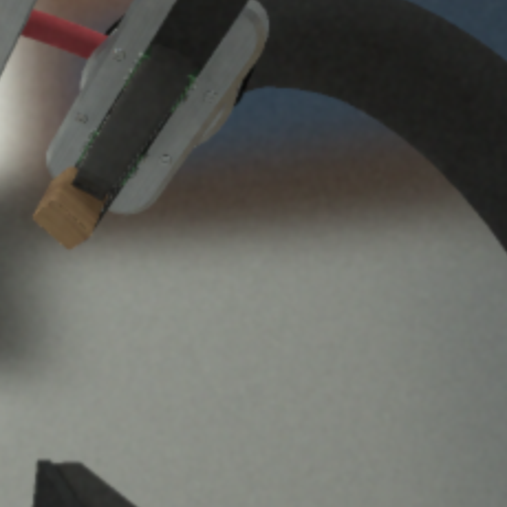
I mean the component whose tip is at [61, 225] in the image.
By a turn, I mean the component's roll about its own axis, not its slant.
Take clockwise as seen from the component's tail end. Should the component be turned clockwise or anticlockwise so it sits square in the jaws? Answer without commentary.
Clockwise

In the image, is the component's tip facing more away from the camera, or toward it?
Toward

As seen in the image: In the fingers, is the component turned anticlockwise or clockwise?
Clockwise
